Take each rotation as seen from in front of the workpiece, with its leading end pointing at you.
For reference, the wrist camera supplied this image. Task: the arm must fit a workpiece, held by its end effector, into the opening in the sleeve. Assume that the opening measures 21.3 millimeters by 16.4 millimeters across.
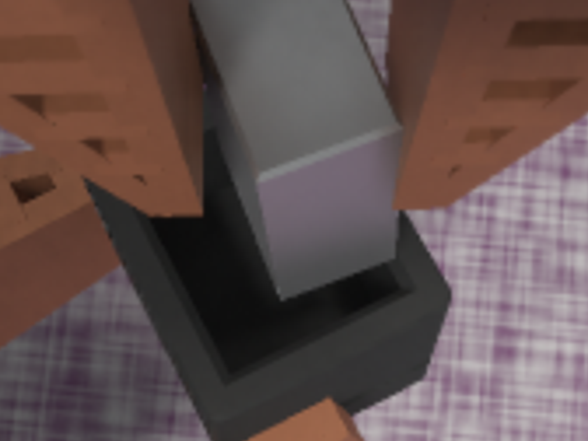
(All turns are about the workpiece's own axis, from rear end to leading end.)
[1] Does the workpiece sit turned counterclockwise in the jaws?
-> No
